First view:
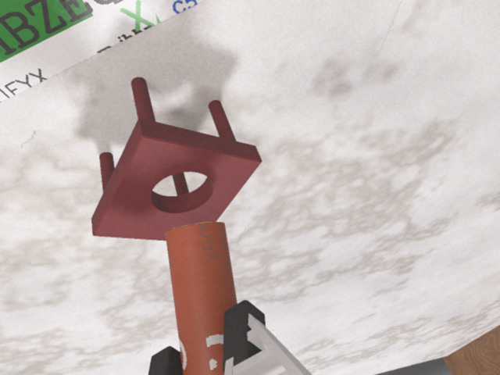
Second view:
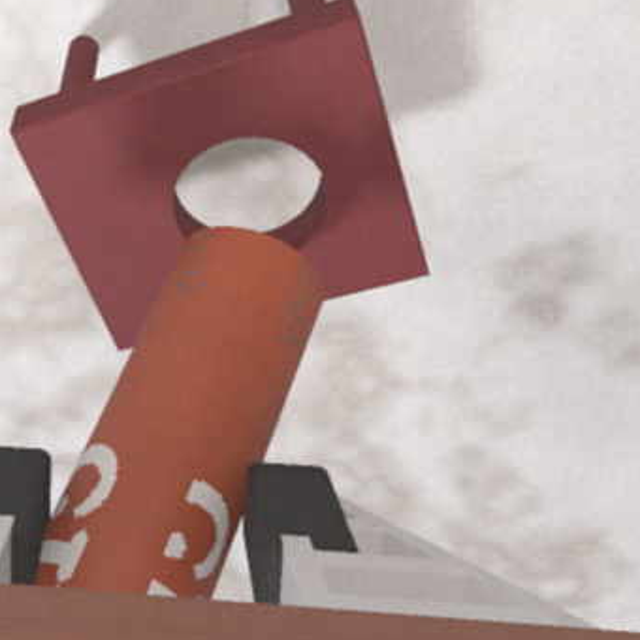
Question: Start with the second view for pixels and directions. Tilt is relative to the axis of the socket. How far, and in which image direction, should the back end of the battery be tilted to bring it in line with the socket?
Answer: 23° to the right
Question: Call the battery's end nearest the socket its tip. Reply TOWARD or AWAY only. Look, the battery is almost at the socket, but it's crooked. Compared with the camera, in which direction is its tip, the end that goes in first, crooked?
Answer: TOWARD
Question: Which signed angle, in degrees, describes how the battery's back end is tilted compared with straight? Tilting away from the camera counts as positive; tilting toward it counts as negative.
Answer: +16°
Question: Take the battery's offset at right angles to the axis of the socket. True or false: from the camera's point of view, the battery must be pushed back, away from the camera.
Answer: False
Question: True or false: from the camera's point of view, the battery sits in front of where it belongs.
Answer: False
